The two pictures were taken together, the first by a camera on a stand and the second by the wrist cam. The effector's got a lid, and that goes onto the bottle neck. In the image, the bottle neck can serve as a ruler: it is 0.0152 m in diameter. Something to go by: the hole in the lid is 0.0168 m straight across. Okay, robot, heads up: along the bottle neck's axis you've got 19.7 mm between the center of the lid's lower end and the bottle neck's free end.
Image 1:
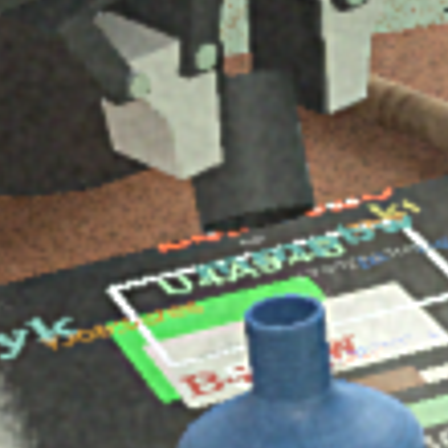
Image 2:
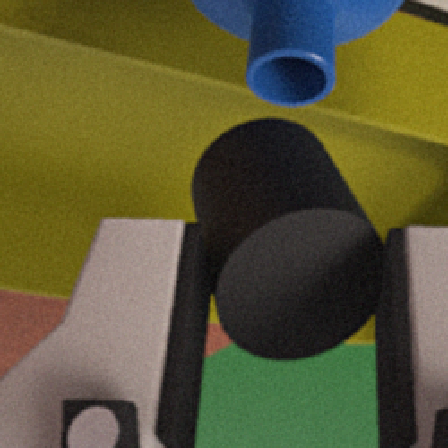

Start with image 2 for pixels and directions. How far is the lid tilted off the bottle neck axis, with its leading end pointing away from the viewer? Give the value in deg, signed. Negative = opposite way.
29
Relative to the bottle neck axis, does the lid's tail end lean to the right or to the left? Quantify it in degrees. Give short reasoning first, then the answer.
Leading end at (262, 181)
20 mm back along its center line: (295, 262)
If it were straight, that would be at (252, 314)
The difference has a component of 39.4 px to the right
At about 7.8 px/mm, that's 39.4 / 7.8 = 5.1 mm
Its tail end leans asin(5.1 / 20) = 15° that way, so its leading end points to the left
Answer: 15 deg right
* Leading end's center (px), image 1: (259, 220)
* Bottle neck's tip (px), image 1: (284, 311)
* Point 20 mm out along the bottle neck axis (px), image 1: (273, 212)
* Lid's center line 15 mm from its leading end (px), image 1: (243, 139)
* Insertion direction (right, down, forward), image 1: [0.11, 0.87, 0.49]
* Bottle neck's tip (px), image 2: (290, 80)
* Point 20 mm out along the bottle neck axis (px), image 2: (284, 184)
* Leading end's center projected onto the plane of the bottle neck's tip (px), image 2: (270, 79)
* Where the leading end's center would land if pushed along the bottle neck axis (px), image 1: (270, 317)
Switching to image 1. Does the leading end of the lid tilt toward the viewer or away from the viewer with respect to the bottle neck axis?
Toward
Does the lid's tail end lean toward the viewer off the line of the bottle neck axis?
No
